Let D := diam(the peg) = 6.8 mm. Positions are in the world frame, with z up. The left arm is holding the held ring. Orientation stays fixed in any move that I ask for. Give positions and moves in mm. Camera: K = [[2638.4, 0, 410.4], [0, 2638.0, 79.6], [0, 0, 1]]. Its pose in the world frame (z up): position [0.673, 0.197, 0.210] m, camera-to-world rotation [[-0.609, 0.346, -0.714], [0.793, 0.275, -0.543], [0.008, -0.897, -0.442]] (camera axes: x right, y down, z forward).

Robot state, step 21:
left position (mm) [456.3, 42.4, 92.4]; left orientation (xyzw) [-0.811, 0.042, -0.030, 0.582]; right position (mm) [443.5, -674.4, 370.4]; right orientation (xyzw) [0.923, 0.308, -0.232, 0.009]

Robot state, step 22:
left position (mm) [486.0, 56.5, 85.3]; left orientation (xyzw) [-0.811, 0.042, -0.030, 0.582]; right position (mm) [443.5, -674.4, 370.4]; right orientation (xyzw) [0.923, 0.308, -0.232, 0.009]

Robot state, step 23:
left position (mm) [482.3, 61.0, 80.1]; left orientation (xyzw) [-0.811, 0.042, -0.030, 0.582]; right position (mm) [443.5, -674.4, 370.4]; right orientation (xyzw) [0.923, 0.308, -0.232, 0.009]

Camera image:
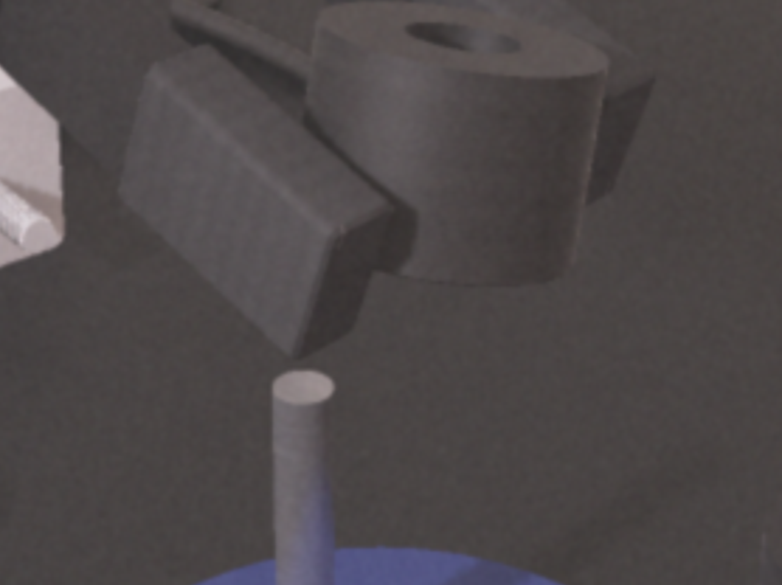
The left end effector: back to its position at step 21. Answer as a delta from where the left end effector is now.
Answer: [-26.0, -18.6, 12.3]
